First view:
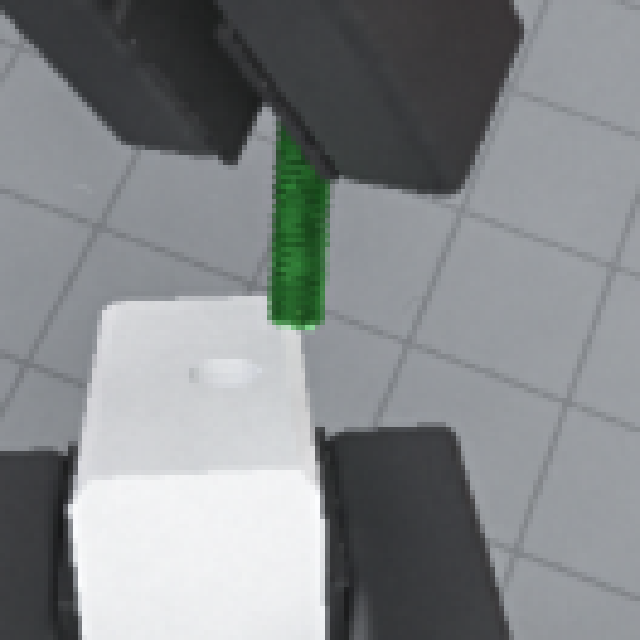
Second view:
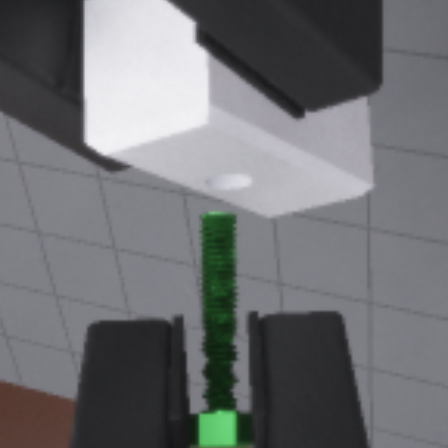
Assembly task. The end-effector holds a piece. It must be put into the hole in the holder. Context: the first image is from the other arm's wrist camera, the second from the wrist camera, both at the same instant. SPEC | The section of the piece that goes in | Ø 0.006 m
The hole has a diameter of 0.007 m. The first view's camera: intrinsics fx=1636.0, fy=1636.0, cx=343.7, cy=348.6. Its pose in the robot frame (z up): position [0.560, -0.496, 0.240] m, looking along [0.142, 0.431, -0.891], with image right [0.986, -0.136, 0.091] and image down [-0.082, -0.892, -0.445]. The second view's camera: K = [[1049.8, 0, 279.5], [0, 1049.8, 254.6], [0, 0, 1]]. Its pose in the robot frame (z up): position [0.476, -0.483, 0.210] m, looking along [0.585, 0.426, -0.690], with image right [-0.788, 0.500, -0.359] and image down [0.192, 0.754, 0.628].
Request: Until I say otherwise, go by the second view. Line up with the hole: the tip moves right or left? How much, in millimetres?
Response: right, 2 mm
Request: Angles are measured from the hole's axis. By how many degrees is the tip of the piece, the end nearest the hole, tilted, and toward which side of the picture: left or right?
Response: 1.7° to the right
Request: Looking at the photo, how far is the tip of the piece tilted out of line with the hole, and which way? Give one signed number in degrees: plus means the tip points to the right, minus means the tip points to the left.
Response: 1.7°
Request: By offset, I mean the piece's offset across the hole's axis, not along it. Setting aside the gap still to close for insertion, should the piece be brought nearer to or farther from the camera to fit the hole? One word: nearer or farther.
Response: nearer
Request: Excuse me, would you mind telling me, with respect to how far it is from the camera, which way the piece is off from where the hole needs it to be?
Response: Too far from the camera
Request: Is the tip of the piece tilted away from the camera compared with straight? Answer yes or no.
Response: no
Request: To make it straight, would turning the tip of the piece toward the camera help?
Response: No
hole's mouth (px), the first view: [224, 372]
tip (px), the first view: [294, 320]
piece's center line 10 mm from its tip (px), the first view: [300, 222]
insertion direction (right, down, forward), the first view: [0.02, 0.92, 0.40]
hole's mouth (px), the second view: [229, 181]
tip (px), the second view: [218, 215]
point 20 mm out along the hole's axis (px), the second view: [234, 314]
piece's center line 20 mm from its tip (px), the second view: [219, 343]
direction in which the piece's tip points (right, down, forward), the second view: [-0.02, -0.99, 0.14]
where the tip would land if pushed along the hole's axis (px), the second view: [217, 201]
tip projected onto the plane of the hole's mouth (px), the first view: [295, 341]
